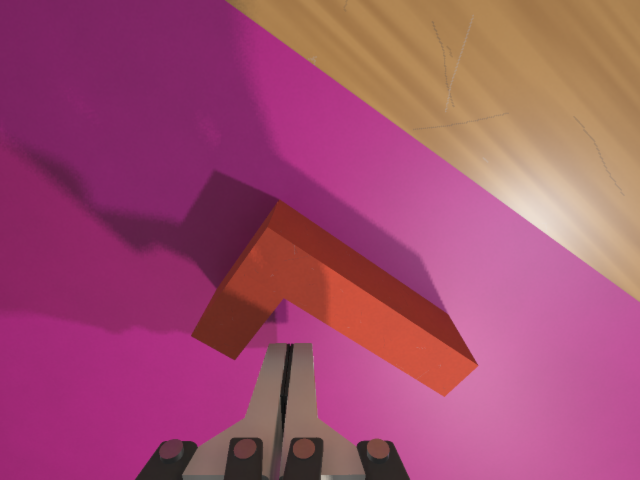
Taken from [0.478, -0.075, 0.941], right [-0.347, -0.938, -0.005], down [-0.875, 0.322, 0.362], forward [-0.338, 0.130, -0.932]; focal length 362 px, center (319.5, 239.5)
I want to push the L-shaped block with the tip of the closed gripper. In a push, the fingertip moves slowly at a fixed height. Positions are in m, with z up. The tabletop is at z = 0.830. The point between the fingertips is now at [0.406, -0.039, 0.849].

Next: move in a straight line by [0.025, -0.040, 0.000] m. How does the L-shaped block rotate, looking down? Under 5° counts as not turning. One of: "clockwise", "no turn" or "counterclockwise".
counterclockwise

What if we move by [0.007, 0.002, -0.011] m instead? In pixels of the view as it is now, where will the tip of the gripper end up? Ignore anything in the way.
[280, 335]
